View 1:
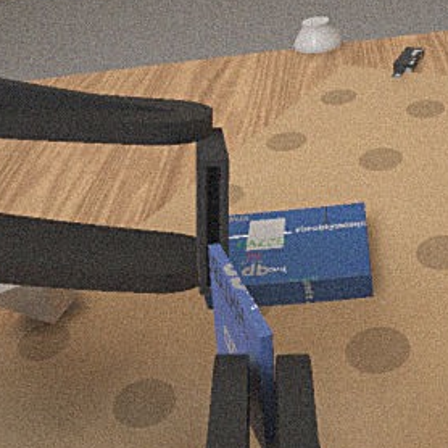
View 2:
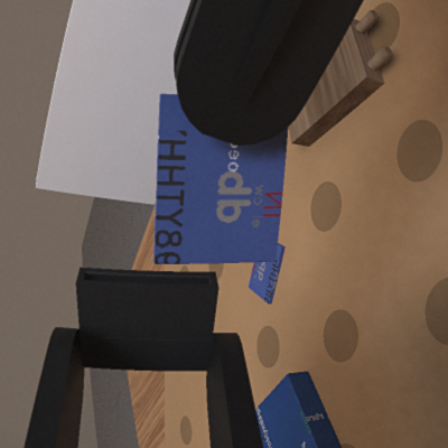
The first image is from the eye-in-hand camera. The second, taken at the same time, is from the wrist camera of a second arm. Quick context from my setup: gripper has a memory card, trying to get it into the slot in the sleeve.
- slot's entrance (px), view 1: (213, 229)
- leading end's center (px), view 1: (218, 301)
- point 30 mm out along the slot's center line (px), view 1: (224, 309)
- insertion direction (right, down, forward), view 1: [-0.15, -0.15, 0.98]
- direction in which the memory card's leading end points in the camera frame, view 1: [-0.32, -0.15, 0.93]
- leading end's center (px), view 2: (215, 261)
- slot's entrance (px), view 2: (147, 278)
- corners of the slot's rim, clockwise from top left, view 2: (86, 272), (208, 276), (209, 283), (84, 279)
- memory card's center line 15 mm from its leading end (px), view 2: (220, 187)
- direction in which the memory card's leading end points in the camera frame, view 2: [-0.05, 0.99, 0.10]
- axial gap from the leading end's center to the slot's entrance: 4.0 mm
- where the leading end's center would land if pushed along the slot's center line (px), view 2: (213, 278)
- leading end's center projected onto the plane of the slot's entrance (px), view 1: (216, 291)
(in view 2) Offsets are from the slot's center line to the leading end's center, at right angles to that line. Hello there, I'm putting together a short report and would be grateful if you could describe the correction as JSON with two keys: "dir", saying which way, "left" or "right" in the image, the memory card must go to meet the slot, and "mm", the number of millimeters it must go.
{"dir": "left", "mm": 13.0}
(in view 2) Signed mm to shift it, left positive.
13.0 mm
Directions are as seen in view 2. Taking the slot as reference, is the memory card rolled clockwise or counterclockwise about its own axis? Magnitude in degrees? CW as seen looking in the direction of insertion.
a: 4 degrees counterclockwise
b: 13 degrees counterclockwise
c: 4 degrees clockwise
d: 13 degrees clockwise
a
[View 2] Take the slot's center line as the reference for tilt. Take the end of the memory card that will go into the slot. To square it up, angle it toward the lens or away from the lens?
Away from the lens
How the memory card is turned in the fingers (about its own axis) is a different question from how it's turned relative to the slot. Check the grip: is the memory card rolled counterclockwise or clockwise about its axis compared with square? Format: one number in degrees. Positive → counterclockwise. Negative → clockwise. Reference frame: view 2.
3
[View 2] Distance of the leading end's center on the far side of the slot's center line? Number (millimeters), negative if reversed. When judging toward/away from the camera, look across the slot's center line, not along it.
1.7
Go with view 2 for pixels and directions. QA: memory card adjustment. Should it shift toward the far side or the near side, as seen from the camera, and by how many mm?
Near side, 1.7 mm
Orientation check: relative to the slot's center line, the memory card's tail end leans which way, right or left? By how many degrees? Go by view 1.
10 degrees right
